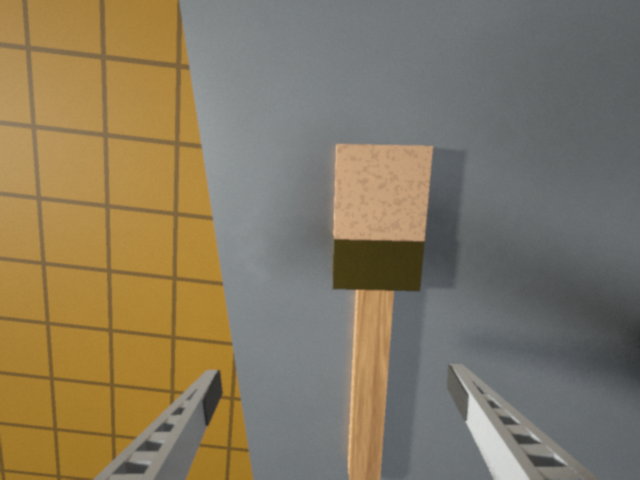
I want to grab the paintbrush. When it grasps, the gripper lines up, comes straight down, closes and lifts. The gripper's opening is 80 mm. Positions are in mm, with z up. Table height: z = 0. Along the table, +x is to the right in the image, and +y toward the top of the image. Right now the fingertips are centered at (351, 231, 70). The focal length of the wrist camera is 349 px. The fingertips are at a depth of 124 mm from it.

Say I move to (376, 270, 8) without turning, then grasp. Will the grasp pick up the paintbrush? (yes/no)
yes
